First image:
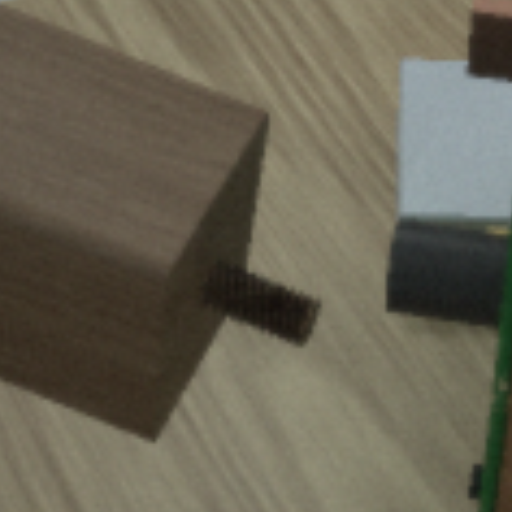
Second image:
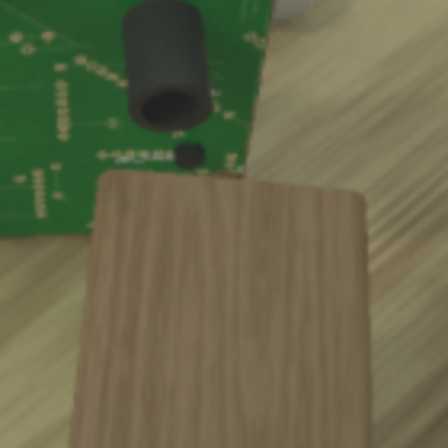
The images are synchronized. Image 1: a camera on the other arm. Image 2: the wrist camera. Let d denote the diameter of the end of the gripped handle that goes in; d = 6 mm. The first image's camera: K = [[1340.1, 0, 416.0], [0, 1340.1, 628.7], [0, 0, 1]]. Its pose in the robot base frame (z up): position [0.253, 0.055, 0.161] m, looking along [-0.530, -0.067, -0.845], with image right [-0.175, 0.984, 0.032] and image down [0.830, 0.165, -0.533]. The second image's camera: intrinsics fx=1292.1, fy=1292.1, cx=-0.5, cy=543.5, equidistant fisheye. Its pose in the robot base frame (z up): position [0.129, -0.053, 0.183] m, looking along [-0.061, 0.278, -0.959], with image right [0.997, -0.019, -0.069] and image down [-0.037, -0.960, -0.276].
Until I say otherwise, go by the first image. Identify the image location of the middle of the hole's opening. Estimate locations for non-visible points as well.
(393, 265)
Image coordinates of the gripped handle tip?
(311, 324)
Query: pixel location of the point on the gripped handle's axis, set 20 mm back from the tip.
(144, 255)
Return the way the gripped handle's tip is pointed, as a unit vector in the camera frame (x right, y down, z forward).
[0.93, 0.37, 0.03]
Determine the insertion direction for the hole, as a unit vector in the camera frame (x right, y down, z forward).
[0.98, 0.16, -0.07]
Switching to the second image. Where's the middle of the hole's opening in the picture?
(171, 109)
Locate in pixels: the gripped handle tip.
(226, 186)
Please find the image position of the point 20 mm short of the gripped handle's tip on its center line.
(221, 319)
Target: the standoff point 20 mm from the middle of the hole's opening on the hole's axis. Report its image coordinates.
(185, 256)
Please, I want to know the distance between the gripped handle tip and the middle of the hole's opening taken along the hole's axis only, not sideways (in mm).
8 mm
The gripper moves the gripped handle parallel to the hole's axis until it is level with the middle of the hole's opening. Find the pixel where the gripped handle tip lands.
(219, 130)
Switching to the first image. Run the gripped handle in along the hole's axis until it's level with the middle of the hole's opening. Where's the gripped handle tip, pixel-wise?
(382, 335)
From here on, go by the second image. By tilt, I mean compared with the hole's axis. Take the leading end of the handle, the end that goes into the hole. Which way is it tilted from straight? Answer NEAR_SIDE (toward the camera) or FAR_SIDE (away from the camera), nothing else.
FAR_SIDE
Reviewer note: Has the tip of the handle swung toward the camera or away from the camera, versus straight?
The tip has swung 12.1° away from the camera.
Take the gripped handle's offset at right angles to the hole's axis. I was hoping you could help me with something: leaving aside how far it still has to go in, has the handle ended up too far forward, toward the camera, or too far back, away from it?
back
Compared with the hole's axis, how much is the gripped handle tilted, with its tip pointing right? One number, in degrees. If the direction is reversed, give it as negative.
6.3
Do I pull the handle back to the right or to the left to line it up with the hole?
left
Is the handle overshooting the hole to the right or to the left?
right
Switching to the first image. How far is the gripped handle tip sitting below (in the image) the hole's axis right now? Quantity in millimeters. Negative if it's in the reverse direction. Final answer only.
8
